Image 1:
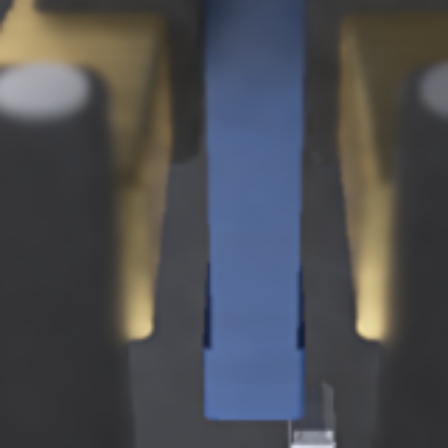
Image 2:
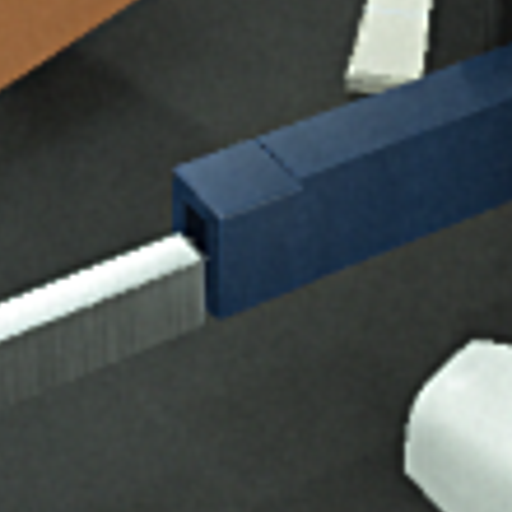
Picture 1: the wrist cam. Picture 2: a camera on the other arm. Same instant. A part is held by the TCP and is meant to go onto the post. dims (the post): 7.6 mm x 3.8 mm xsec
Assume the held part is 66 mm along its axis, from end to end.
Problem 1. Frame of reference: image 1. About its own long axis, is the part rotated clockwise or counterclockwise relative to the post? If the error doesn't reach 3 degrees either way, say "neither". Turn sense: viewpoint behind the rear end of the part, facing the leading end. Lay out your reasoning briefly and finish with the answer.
Across its leading end, its midline runs from [207, 374] to [301, 374]
Matched to the post, that would run from [207, 374] to [301, 375]
So it's rolled about 1° counterclockwise
Answer: neither
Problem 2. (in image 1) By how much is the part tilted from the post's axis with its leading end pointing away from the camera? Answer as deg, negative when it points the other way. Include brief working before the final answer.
Leading end at [254, 374]
30 mm back along its center line: [254, 77]
If it were straight, that would be at [254, 80]
The difference has a component of 2.5 px away from the camera
At about 6.58 px/mm, that's 2.5 / 6.58 = 0.4 mm
Its rear end leans asin(0.4 / 30) = 1° that way, so its leading end points toward the camera
Answer: -1
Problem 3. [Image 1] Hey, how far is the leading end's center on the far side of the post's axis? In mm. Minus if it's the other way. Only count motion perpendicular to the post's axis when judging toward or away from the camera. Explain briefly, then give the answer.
Image 1: leading end at [254, 374], post at [312, 408]
Image 2: leading end at [195, 246], post at [198, 277]
Let g be the gap along the axis, d the offset away from image 1's camera, and s the offset to the right in image 1
s ≈ -5.1 mm
In image 1 it looks 2.8 mm out along the axis: 0.72 g + 0.7 d + 0.02 s = 2.8
In image 2 it looks 0.8 mm out along the axis: 0.92 g - 0.28 d + 0.28 s = 0.8
Solving: g = 2.8 mm, d = 1.3 mm
Answer: 1.3
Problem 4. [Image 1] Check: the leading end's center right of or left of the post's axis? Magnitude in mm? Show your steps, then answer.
Leading end at [254, 374], post at [312, 408]
Gap along the axis ≈ 2.8 mm
Pushed straight on, it lands at [254, 397]
Its miss has a component of 58.9 px left
Scale that way ≈ 11.44 px/mm
Offset = 58.9 / 11.44 = 5.1 mm
Answer: left, 5.1 mm
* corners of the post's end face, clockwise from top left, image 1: [294, 381], [329, 381], [332, 436], [294, 436]
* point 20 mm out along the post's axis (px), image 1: [319, 228]
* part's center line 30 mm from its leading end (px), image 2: [470, 139]
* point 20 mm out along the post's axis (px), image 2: [391, 199]
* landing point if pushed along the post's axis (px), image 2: [167, 257]
